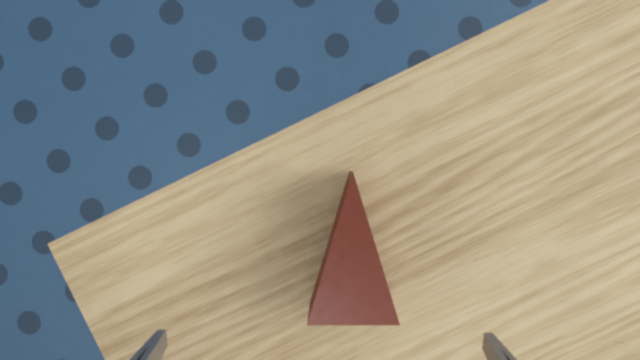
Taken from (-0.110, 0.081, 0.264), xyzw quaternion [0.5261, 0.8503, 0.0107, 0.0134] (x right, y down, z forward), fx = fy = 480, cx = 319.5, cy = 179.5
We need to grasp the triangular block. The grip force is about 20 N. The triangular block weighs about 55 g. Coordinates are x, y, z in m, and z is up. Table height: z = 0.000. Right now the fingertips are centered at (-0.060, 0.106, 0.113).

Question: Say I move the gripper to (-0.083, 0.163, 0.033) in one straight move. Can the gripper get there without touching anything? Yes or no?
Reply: No

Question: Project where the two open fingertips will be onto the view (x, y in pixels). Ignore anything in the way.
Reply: (347, 288) and (555, 290)

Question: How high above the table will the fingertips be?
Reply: 0.033 m
